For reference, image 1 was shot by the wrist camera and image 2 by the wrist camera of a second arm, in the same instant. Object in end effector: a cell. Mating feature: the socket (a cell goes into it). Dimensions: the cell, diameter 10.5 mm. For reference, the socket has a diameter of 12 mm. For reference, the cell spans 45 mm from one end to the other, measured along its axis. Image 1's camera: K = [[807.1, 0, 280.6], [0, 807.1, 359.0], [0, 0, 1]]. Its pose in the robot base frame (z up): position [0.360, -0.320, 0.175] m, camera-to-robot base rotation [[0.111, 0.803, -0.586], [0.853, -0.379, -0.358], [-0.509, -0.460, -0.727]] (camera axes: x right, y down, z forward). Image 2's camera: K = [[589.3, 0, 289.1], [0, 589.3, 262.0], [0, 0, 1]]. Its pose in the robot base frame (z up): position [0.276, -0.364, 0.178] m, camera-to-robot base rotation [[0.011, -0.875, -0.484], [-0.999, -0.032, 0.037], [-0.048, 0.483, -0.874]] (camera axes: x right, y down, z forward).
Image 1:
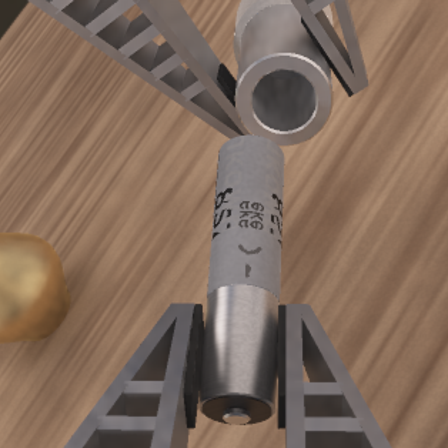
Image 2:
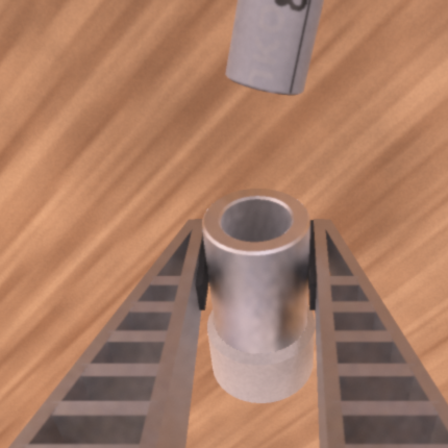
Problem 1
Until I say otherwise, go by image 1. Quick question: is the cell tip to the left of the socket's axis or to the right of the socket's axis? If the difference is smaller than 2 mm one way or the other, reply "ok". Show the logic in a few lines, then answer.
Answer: Tip at (251, 156), socket at (284, 102)
Gap along the axis ≈ 26.4 mm
Pushed straight in, it lands at (256, 84)
Its miss has a component of 28.6 px to the left
Scale that way ≈ 5.44 px/mm
Offset = 28.6 / 5.44 = 5.3 mm
So: Left
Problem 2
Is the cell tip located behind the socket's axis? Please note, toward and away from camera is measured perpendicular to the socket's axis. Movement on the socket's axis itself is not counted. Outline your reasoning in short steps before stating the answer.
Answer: Image 1: tip at (251, 156), socket at (284, 102)
Image 2: tip at (264, 85), socket at (256, 218)
Let g be the gap along the axis, d the offset away from image 1's camera, and s the offset to the right in image 1
s ≈ -5.3 mm
In image 1 it looks 8.2 mm out along the axis: 0.43 g + 0.9 d + 0.04 s = 8.2
In image 2 it looks 17.4 mm out along the axis: 0.8 g + 0.46 d + 0.39 s = 17.4
Solving: g = 26.1 mm, d = -3.1 mm
So: No
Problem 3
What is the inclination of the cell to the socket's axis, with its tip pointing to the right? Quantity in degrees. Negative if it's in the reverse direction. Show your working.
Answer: Tip at (251, 156)
30 mm back along its center line: (242, 320)
If it were straight, that would be at (244, 269)
The difference has a component of 2.2 px to the left
At about 7.32 px/mm, that's 2.2 / 7.32 = 0.3 mm
Its rear end leans asin(0.3 / 30) = 1° that way, so its tip points to the right
So: 1
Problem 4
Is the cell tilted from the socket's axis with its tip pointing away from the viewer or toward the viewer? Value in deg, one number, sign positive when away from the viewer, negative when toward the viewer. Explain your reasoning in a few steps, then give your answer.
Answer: Tip at (251, 156)
30 mm back along its center line: (242, 320)
If it were straight, that would be at (244, 269)
The difference has a component of 59.6 px away from the viewer
At about 5.74 px/mm, that's 59.6 / 5.74 = 10.4 mm
Its rear end leans asin(10.4 / 30) = 20° that way, so its tip points toward the viewer
So: -20
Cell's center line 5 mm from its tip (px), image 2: (272, 45)
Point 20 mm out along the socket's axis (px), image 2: (250, 109)
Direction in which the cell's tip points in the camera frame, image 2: [-0.21, 0.88, 0.42]
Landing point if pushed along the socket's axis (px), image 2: (269, 239)
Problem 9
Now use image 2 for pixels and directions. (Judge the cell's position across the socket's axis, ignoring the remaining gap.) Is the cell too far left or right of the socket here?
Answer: right
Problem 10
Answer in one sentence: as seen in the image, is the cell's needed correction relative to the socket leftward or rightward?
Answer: Its needed correction is leftward.
